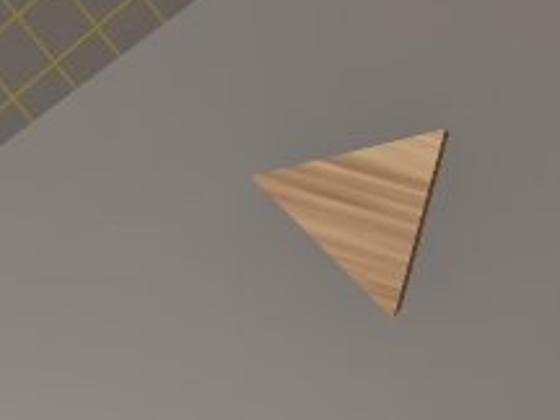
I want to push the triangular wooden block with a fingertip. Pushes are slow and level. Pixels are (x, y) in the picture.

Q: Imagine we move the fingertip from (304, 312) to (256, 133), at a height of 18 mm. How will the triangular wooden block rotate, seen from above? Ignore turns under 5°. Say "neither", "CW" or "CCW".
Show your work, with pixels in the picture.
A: In the picture, it goes mostly up.
The center of mass is at (368, 207).
The push's line passes left of the center of mass.
Pushing up, left of the center of mass, turns it clockwise.
Answer: CW
